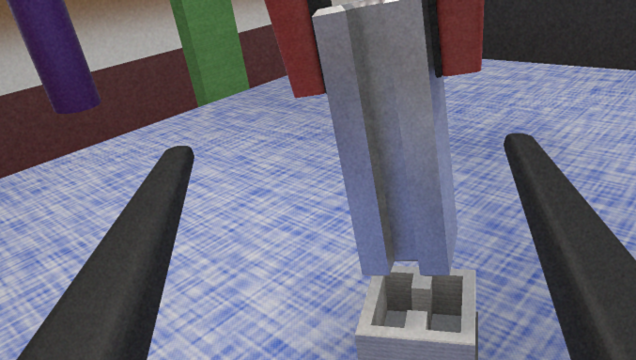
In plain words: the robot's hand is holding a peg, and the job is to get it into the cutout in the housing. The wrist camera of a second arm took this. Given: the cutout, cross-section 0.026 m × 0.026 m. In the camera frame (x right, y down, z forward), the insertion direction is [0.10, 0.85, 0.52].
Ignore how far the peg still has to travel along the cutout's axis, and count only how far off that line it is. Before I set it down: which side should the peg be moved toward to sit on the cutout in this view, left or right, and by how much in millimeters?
Right, 1.5 millimeters
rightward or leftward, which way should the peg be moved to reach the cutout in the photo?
rightward
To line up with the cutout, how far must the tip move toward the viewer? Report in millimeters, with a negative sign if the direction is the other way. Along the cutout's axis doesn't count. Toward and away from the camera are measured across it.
-1.7
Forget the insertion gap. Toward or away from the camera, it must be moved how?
Away from the camera
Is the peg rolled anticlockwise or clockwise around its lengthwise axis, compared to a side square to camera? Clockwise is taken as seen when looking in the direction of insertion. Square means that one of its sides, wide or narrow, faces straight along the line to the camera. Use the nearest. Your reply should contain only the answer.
Clockwise
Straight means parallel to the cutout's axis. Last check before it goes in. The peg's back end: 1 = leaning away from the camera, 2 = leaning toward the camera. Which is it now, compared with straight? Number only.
1
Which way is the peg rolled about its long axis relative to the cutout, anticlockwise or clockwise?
Clockwise
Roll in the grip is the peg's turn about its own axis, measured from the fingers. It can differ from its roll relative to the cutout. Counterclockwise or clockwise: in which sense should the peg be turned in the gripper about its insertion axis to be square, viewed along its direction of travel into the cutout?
Counterclockwise
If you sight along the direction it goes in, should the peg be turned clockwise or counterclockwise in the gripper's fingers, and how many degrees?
Counterclockwise, 3 degrees
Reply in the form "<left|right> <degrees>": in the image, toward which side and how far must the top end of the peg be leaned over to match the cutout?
right 5
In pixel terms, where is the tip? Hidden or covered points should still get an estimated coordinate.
(412, 255)
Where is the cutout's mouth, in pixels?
(419, 299)
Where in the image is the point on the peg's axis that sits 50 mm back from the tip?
(388, 80)
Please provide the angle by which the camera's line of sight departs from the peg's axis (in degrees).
60°
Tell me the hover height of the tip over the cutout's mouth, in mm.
17.9 mm
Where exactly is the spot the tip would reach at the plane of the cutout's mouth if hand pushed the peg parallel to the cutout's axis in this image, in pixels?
(414, 303)
